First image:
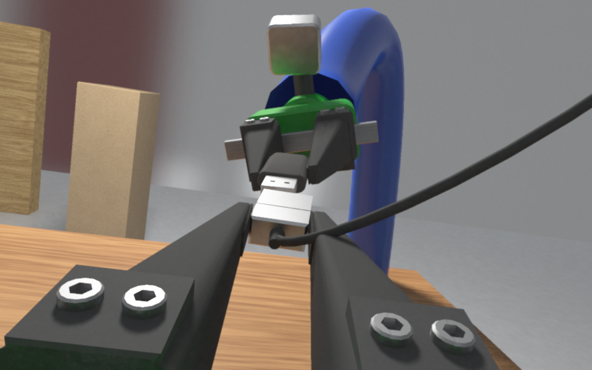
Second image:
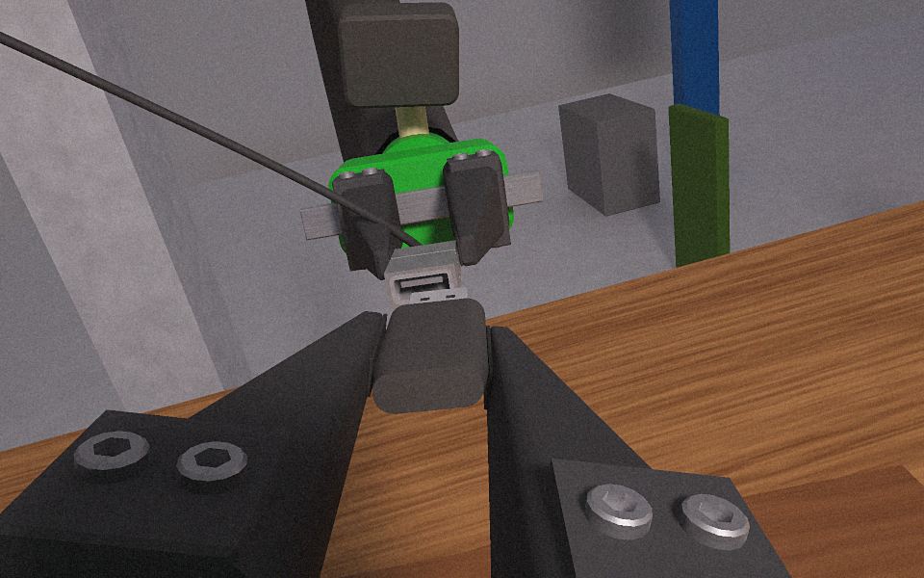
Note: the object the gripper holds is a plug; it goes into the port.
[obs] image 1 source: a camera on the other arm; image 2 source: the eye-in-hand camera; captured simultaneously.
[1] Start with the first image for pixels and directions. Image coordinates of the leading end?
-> (277, 192)
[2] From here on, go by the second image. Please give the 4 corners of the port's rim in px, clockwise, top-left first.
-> (393, 280), (447, 272), (450, 293), (397, 300)
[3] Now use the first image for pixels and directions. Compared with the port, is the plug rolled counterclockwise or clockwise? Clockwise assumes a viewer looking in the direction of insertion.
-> clockwise
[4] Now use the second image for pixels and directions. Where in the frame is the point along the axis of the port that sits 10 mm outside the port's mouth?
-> (419, 300)
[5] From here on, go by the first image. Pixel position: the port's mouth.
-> (286, 204)
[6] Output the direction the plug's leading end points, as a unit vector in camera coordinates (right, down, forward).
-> [-0.09, 0.31, -0.95]
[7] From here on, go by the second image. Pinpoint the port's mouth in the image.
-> (422, 286)
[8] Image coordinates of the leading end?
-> (440, 299)
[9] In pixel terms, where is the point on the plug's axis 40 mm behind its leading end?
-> (429, 378)
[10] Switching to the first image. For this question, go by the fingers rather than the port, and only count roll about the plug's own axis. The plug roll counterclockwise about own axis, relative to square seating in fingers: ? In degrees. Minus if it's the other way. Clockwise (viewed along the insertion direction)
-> 13.5
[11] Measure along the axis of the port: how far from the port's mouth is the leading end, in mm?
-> 10.8 mm
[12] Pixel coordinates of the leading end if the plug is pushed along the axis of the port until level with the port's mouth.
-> (272, 203)
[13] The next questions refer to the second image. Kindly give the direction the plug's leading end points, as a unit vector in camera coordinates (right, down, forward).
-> [0.01, -0.30, 0.96]
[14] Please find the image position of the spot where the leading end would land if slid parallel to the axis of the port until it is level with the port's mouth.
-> (442, 284)
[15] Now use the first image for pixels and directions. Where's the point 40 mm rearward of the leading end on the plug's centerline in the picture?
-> (289, 163)
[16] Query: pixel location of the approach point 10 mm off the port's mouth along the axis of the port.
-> (290, 194)
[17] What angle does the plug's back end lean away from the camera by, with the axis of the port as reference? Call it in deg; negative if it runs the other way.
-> 0.0
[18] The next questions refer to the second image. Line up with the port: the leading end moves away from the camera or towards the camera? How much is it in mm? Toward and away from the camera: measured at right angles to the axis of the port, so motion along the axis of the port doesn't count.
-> away, 1.3 mm
